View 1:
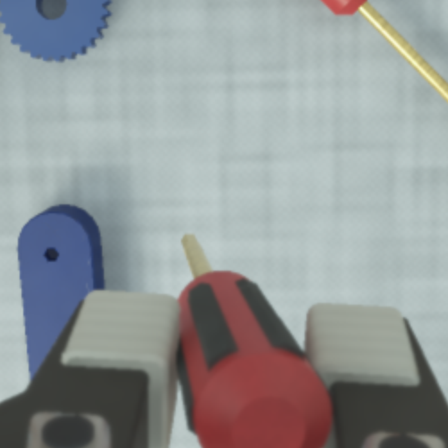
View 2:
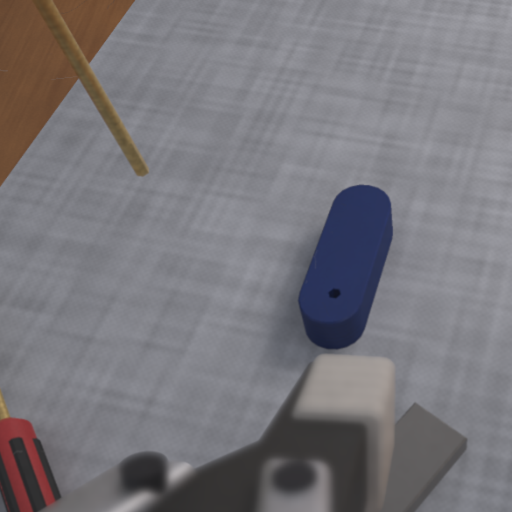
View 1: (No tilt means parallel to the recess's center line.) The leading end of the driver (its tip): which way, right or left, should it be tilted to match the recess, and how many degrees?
Right, 7.6°

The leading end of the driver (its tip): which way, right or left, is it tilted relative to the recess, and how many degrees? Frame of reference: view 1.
Left, 7.6°

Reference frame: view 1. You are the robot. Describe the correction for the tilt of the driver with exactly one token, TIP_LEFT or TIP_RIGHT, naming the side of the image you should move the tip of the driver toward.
TIP_RIGHT

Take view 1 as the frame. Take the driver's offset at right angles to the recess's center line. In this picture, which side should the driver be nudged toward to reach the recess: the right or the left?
It should be nudged toward the left.

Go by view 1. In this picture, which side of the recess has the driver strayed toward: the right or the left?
It has strayed toward the right.

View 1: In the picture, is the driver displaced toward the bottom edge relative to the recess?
No
